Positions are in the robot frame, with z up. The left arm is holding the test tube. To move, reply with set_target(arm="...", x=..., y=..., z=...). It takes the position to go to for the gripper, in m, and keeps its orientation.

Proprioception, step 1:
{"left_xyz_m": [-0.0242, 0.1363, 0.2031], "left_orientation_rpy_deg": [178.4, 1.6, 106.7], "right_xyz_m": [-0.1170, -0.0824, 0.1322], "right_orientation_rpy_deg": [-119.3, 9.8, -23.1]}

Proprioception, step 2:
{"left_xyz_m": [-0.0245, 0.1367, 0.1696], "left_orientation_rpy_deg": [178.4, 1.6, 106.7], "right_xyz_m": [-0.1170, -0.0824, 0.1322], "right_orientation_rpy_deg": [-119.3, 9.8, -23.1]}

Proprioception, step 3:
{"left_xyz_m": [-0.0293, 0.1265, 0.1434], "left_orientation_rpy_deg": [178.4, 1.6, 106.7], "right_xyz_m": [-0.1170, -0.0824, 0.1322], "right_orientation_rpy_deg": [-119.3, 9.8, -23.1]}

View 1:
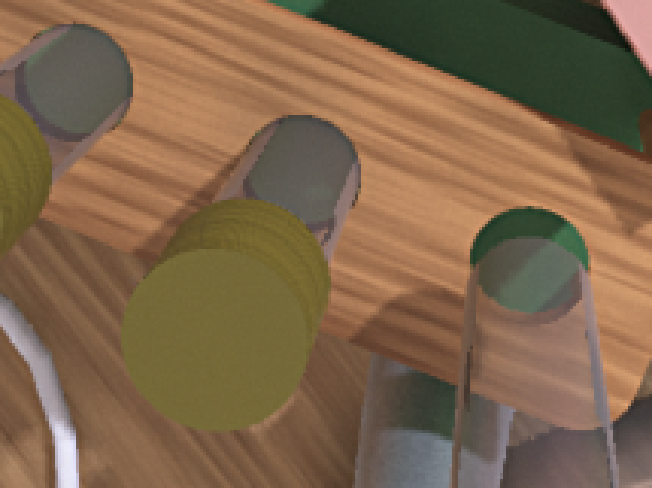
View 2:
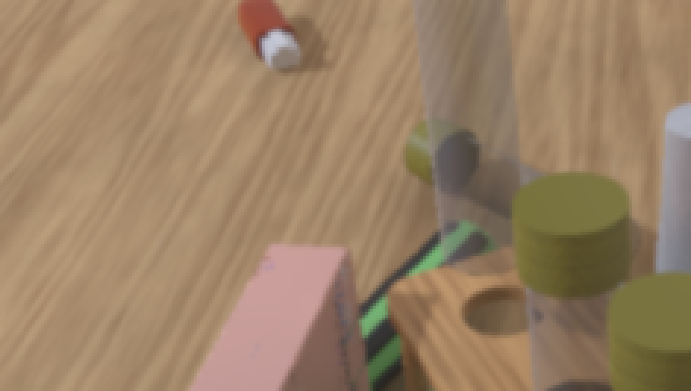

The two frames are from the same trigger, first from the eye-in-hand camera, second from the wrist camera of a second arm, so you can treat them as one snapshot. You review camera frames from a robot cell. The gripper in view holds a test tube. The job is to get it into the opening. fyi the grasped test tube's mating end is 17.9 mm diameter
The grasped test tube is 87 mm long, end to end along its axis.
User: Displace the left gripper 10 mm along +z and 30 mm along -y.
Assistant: set_target(arm="left", x=-0.0293, y=0.0965, z=0.1534)
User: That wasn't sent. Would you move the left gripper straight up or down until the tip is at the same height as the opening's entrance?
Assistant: set_target(arm="left", x=-0.0293, y=0.1265, z=0.1274)
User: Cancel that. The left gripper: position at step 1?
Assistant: [-0.0242, 0.1363, 0.2031]
